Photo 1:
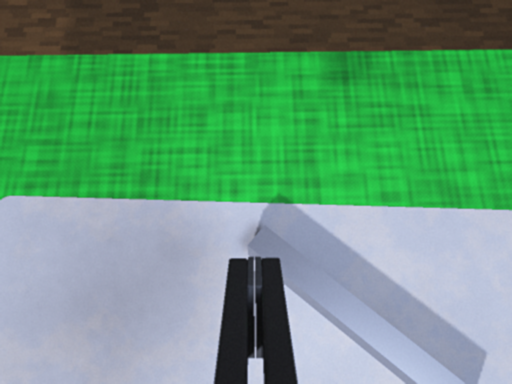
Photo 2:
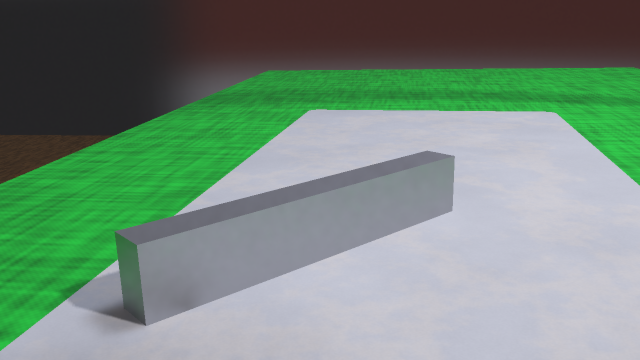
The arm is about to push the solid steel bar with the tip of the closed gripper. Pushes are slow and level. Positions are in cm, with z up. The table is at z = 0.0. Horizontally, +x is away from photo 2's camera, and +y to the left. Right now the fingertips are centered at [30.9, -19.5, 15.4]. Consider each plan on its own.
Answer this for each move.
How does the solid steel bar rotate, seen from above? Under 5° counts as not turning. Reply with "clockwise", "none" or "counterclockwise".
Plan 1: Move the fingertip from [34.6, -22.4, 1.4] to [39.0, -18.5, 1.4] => clockwise
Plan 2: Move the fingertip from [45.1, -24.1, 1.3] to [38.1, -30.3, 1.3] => clockwise
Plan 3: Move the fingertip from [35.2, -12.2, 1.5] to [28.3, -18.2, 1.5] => counterclockwise
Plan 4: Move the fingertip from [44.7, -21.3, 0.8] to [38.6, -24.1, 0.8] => clockwise
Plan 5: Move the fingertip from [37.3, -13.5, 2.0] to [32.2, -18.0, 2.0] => counterclockwise
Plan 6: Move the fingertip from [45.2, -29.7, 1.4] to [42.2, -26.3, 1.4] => none
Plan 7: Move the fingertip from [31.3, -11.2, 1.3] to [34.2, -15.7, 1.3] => none
